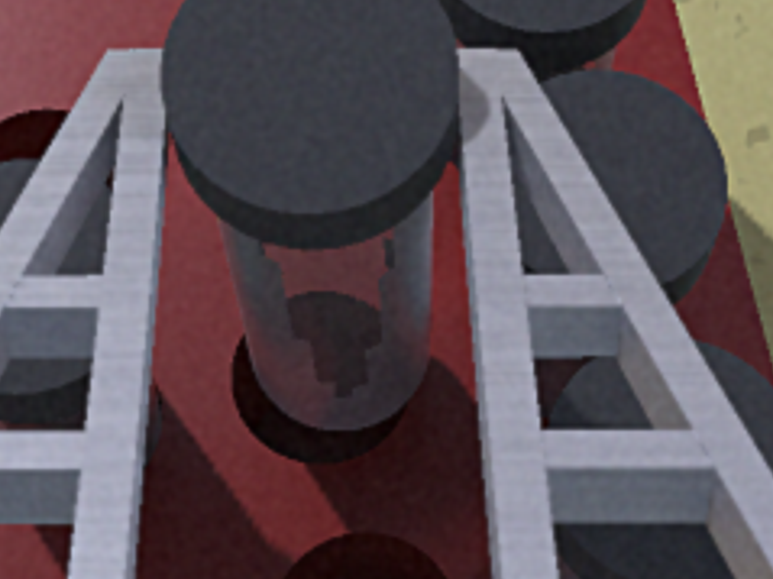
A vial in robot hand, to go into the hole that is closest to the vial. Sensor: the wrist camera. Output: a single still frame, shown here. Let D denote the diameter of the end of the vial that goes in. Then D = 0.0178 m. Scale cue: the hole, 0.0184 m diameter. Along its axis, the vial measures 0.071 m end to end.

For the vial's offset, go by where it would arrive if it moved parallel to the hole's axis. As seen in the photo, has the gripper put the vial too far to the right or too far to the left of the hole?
It has put it too far to the right.
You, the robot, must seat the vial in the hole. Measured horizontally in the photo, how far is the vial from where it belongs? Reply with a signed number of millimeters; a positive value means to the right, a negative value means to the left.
+2.0 mm
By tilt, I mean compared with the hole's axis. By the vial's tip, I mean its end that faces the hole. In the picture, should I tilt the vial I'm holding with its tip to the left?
Yes
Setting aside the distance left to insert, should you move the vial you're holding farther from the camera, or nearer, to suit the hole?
Nearer
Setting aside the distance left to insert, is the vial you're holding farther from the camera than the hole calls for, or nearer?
Farther
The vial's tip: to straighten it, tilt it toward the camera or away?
Toward, by 4°.
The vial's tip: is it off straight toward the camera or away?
Away, by 4°.
